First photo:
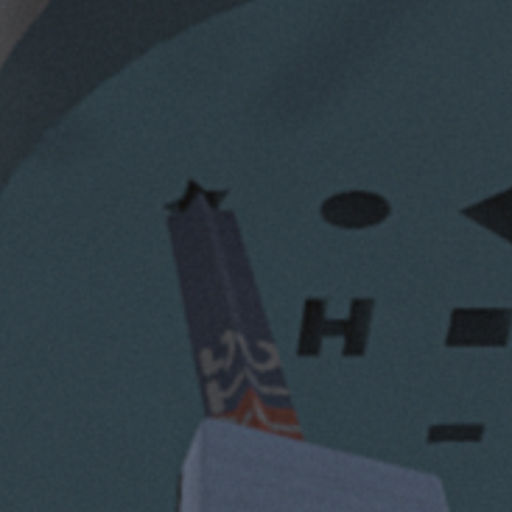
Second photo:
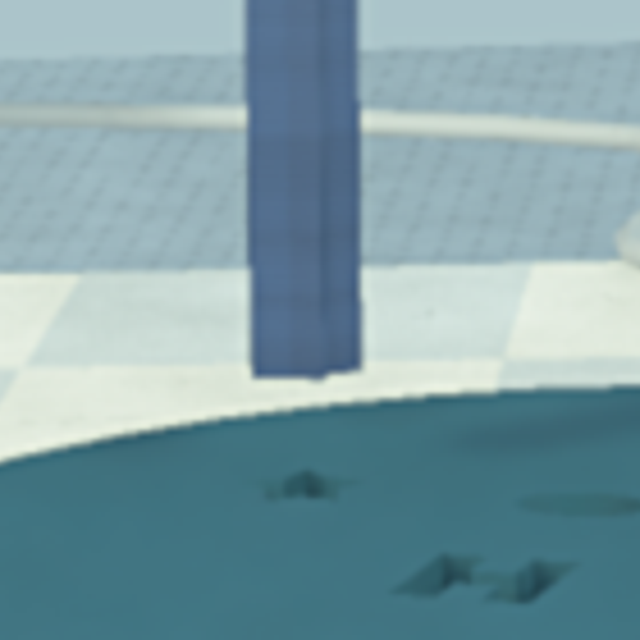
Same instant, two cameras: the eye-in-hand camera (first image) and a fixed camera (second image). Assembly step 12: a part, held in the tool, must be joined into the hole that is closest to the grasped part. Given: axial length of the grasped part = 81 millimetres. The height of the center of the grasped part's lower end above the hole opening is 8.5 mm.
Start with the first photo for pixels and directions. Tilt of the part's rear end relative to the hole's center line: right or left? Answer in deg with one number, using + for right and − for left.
1
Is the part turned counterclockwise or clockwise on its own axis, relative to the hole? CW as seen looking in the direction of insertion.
Clockwise
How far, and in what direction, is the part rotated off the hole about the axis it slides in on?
12 degrees clockwise
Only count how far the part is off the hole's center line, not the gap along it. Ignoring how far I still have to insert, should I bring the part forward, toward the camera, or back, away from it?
I should bring it back.
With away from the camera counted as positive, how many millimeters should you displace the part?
2.9 mm
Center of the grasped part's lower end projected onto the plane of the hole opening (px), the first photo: [193, 190]
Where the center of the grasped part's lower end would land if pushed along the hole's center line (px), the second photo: [305, 476]
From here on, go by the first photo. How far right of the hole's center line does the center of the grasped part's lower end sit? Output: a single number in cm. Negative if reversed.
-0.02
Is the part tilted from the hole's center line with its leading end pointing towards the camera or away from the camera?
Away
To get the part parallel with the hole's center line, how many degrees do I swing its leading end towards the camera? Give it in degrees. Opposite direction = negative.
5
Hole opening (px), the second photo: [303, 486]
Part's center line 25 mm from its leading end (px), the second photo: [296, 57]
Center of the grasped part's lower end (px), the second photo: [300, 373]
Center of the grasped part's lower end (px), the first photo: [200, 223]
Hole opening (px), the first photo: [198, 207]
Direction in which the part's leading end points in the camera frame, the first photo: [-0.17, -0.34, 0.93]
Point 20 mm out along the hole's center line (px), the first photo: [214, 291]
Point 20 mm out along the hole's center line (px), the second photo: [290, 238]
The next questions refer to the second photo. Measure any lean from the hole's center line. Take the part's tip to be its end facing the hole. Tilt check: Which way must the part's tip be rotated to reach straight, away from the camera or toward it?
The tip must be rotated 5° away from the camera.
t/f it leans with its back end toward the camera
false
